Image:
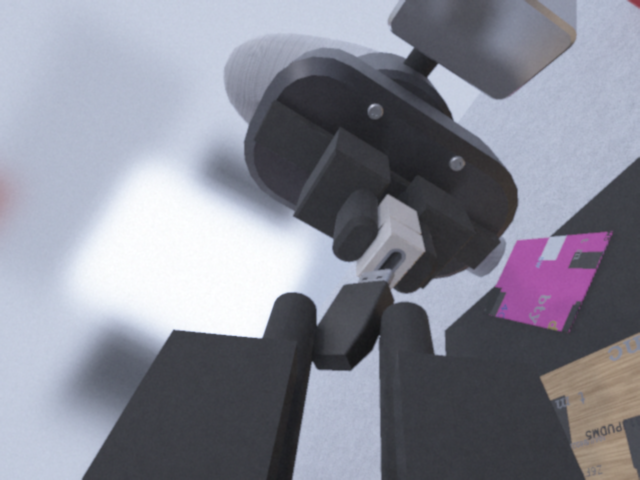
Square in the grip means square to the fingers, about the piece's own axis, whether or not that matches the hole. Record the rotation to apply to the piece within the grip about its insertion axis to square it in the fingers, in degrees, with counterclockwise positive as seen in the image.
-25°
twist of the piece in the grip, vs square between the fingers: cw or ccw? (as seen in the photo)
ccw
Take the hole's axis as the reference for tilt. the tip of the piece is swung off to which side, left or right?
right
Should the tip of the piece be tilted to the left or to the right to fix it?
The tip should be tilted to the left.
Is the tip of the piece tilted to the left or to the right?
The tip is tilted to the right.
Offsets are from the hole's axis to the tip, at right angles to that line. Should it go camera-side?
No.
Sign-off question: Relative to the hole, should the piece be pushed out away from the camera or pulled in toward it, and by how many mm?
Out away from the camera, 2.9 mm
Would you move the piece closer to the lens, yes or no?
No
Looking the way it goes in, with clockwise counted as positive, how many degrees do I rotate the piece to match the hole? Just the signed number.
-36
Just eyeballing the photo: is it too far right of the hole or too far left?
It's too far left.
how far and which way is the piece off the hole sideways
2.8 mm left
